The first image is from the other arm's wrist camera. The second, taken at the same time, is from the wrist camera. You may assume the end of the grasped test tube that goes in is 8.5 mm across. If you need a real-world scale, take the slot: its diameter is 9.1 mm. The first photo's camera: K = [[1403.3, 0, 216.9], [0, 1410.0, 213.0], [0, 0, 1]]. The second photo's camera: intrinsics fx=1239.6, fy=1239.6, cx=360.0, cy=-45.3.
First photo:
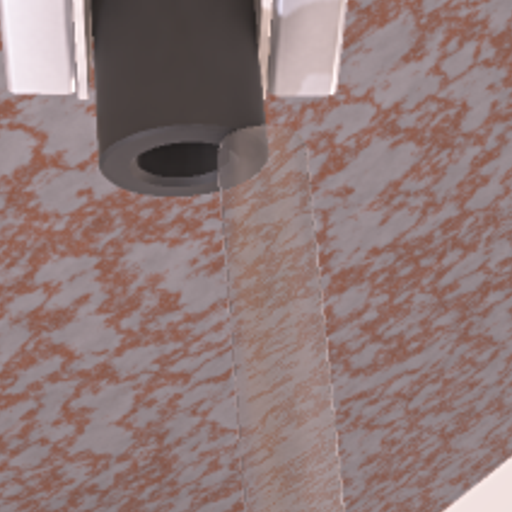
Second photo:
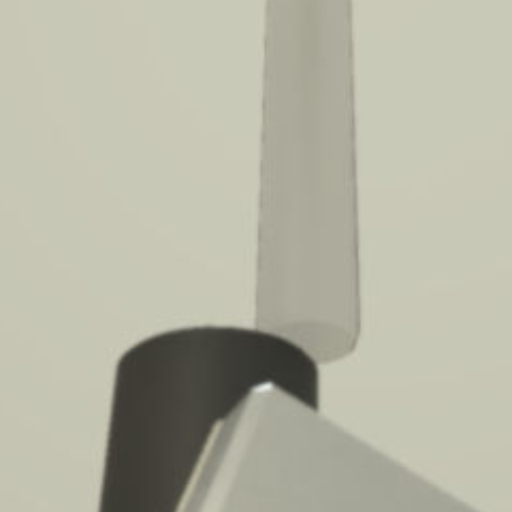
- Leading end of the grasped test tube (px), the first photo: (261, 142)
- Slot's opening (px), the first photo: (184, 165)
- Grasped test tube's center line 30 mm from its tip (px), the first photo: (289, 463)
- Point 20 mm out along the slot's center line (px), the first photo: (198, 367)
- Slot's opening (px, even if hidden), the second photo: (218, 370)
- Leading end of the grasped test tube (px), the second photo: (307, 343)
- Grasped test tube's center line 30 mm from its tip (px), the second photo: (308, 49)
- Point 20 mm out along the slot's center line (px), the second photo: (231, 164)
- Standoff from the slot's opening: 0.2 mm
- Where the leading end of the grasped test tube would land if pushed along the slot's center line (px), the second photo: (307, 346)
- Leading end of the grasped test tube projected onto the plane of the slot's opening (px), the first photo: (261, 141)

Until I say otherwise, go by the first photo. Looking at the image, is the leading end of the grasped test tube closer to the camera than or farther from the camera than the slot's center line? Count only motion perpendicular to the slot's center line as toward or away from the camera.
Closer

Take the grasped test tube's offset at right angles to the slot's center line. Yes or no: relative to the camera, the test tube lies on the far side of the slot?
No

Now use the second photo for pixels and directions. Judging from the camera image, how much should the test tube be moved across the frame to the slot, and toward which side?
7.1 mm toward the left

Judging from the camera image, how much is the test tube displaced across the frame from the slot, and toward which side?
7.1 mm toward the right
